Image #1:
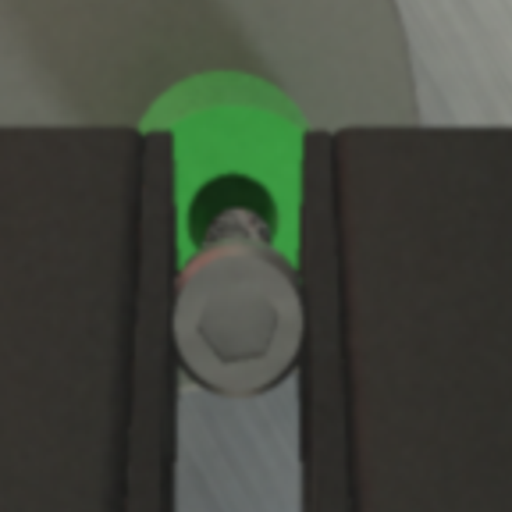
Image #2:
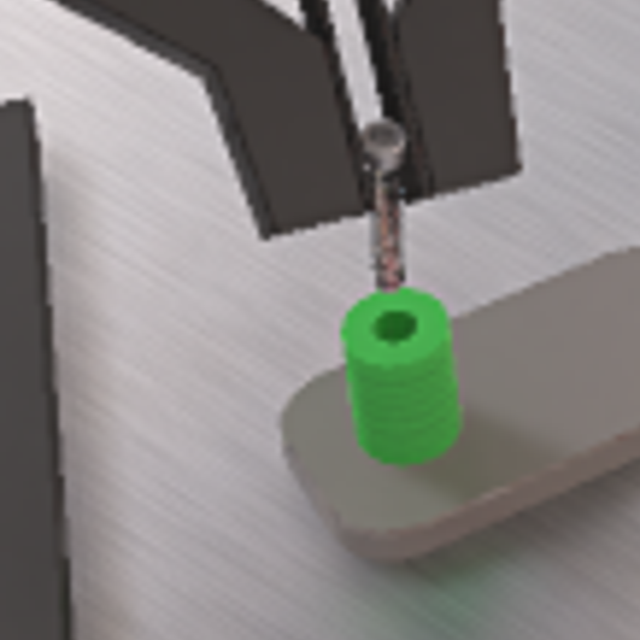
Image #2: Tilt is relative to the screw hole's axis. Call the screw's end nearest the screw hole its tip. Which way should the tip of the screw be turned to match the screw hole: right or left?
Right
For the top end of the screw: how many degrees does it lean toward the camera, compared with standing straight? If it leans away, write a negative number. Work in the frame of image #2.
+5°
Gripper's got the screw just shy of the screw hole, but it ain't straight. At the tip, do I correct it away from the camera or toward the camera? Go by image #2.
Toward
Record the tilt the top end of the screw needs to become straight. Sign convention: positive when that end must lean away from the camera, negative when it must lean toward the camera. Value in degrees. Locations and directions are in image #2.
5°
